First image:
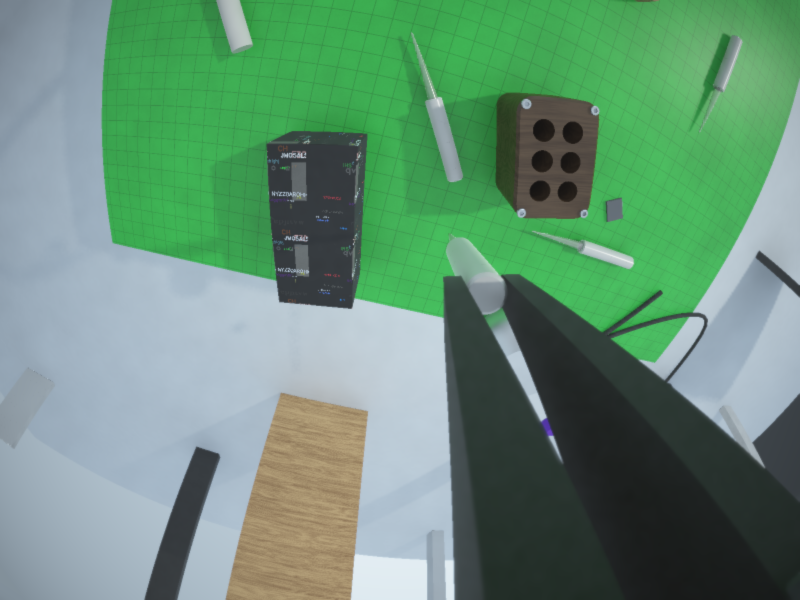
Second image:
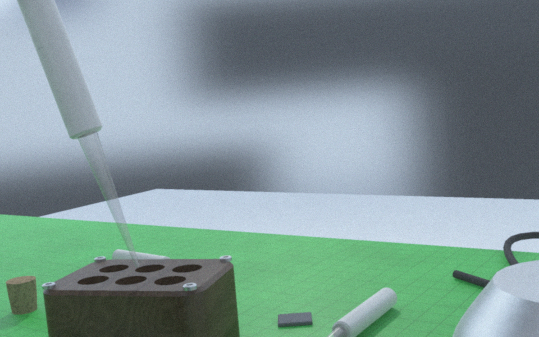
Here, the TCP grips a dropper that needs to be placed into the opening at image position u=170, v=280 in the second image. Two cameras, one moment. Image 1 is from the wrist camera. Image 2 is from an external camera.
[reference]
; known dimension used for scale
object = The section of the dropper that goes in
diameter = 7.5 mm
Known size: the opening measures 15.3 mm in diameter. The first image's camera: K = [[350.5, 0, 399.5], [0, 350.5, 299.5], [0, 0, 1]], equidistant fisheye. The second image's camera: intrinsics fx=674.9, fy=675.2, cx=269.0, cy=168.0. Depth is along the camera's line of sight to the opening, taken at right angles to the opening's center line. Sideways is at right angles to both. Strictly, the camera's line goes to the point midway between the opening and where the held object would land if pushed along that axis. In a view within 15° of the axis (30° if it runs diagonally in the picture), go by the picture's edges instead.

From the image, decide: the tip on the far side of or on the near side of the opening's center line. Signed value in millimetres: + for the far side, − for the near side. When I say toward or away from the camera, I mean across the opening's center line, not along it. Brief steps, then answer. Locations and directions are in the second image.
The second image: tip at [138, 266], opening at [170, 280]
The first image: tip at [449, 234], opening at [540, 191]
Let g be the gap along the axis, d the offset away from the second image's camera, and s the offset to the right in the second image
s ≈ -12.6 mm
In the second image it looks 6.5 mm out along the axis: 0.96 g + 0.26 d + 0.01 s = 6.5
In the first image it looks 56.2 mm across the axis (down is positive): -0.92 d + 0.39 s = 56.2
Solving: g = 24.9 mm, d = -66.4 mm
So: -66.4
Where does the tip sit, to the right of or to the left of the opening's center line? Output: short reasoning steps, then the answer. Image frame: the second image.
Tip at [138, 266], opening at [170, 280]
Gap along the axis ≈ 25.0 mm
Pushed straight in, it lands at [144, 331]
Its miss has a component of 30.0 px left
Scale that way ≈ 2.38 px/mm
Offset = 30.0 / 2.38 = 12.6 mm
So: left
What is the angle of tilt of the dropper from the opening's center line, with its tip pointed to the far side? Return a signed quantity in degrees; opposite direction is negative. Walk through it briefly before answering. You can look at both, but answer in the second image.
If it were straight, the dropper would be seen about 76° from end-on
It's seen about 84° from end-on
Its back end leans 84 - 76 = 8° to the far side, so its tip points to the near side
So: -8
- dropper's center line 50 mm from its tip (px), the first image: [458, 249]
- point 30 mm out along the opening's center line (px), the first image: [556, 206]
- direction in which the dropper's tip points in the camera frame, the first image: [0.05, -0.32, 0.95]
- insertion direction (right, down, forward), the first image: [0.02, -0.58, 0.82]
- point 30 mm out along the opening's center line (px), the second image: [163, 218]
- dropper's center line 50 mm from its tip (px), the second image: [89, 141]
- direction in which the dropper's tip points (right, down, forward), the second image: [0.35, 0.94, 0.04]
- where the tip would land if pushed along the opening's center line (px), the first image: [445, 218]
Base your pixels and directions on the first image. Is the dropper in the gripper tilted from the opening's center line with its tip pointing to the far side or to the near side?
far side
